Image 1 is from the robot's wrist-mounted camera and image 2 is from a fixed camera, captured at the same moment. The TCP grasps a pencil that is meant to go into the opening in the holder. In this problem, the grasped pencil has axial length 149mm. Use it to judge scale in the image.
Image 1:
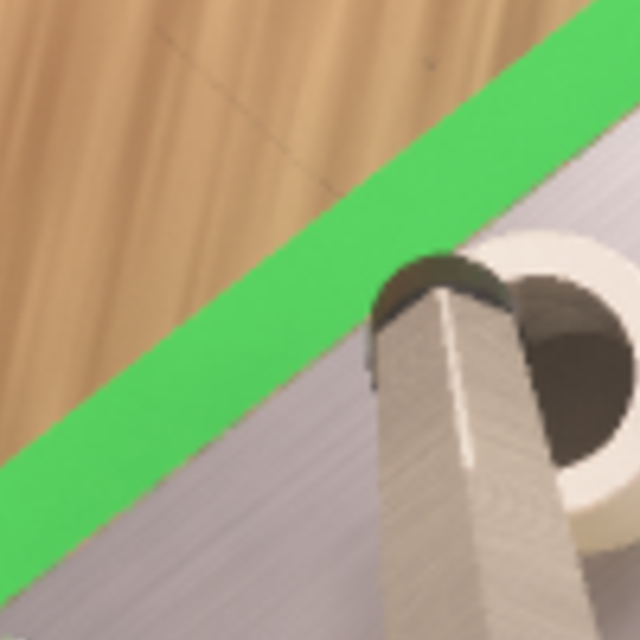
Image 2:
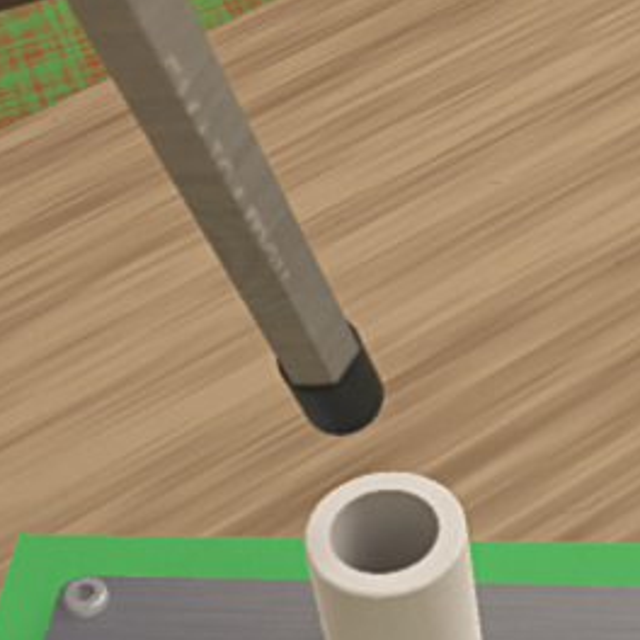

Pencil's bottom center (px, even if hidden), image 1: (444,326)
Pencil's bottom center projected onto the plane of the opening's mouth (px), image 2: (366,514)
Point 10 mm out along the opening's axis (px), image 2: (375,481)
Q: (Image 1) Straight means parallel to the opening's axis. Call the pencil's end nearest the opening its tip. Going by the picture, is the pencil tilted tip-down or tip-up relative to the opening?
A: tip-up
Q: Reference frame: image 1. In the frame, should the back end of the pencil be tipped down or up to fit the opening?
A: up
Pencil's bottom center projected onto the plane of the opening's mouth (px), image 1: (485,366)
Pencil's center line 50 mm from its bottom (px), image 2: (235,198)
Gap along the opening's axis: 0.0219 m
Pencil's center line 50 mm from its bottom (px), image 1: (466,478)
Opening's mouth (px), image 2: (384,531)
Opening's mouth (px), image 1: (537,373)
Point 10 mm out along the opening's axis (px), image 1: (521,356)
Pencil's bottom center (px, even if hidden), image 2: (344,400)
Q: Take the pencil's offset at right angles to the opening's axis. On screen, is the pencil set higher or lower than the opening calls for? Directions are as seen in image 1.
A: higher
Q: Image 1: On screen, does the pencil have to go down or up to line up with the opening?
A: Down
